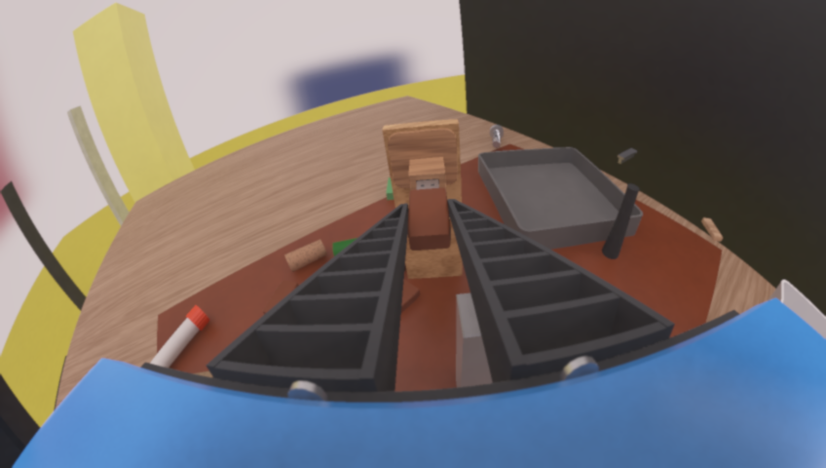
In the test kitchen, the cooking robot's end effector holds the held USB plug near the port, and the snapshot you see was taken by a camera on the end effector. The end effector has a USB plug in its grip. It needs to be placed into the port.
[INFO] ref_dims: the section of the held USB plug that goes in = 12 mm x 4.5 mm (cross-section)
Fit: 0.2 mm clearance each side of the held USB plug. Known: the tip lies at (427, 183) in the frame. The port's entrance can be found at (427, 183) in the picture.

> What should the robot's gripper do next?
It's lined up and straight, so slide it straight in.
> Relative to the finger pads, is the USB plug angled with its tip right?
Yes
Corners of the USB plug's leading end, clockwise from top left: (416, 180), (438, 179), (439, 186), (417, 188)
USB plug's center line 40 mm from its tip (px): (429, 230)
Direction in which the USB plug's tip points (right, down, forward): [0.02, -0.64, 0.77]
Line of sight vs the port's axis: 30°
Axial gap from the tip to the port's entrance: 0 mm
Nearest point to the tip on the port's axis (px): (427, 183)
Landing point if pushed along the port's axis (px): (427, 183)
